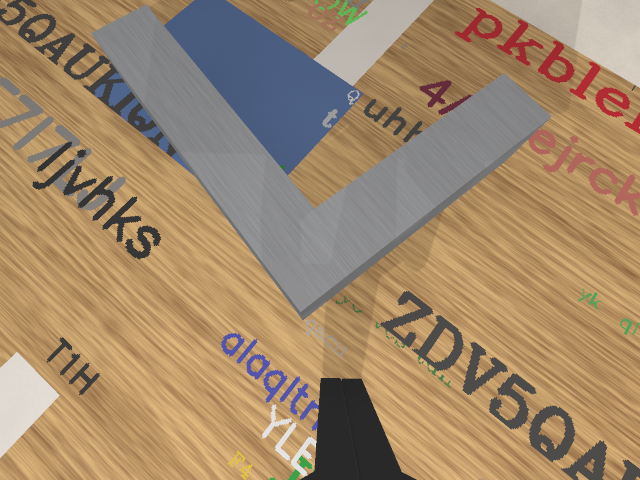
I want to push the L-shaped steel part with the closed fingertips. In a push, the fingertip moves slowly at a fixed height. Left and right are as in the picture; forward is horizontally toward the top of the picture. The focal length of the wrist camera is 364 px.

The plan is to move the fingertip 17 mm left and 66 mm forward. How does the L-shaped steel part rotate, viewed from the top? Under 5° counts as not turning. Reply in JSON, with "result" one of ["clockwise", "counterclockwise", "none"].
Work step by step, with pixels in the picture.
The push goes from (340, 403) to (293, 211).
In the picture, it goes mostly up.
The center of mass is at (305, 169).
The push's line passes left of the center of mass.
Pushing up, left of the center of mass, turns it clockwise.
Answer: {"result": "clockwise"}

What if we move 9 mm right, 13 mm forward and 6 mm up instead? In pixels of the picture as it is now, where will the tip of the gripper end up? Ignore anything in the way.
(369, 362)

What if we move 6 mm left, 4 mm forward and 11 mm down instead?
(320, 387)
